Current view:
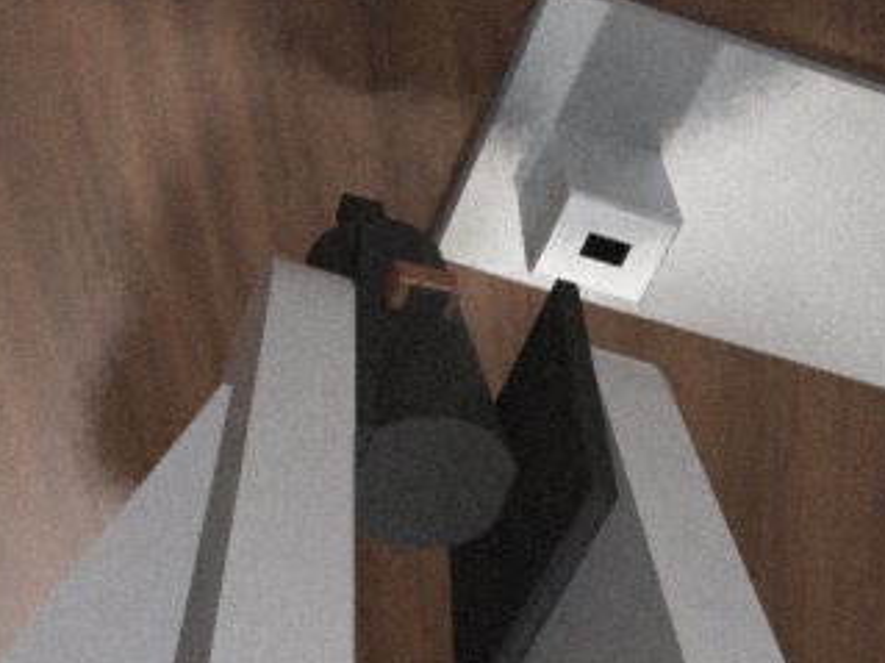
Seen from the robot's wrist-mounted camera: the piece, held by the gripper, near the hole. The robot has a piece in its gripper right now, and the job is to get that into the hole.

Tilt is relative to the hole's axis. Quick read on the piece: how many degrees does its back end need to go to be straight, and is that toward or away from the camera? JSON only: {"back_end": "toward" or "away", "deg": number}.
{"back_end": "away", "deg": 3.8}
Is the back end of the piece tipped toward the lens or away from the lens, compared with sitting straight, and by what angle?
Toward the lens, 3.8°
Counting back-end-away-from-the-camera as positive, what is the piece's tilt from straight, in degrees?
-3.8 degrees
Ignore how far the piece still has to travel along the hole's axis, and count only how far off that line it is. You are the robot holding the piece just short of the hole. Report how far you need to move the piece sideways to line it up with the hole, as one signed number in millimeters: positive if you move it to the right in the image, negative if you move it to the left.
+21 mm
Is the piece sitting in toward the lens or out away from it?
in
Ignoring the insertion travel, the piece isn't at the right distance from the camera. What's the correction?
Move it farther from the camera.
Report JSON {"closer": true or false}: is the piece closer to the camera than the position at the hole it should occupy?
{"closer": true}
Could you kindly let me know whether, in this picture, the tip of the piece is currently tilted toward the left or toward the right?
The tip is tilted toward the left.
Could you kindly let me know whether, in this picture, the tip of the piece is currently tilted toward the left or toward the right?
The tip is tilted toward the left.
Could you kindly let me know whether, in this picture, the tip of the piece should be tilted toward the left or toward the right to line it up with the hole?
The tip should be tilted toward the right.
